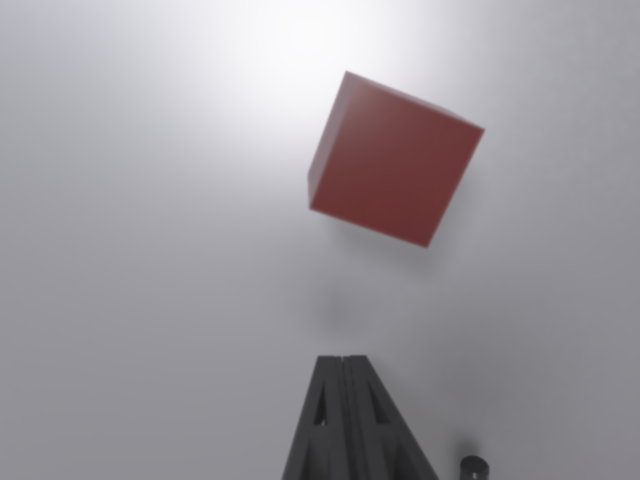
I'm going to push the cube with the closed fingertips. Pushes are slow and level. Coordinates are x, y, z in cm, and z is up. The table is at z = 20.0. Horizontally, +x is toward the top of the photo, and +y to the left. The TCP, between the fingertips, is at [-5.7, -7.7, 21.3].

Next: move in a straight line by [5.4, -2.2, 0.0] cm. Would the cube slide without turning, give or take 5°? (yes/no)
no

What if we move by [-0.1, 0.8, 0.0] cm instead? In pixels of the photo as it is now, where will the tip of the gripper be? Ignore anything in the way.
[309, 375]

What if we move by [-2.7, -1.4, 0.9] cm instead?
[393, 475]
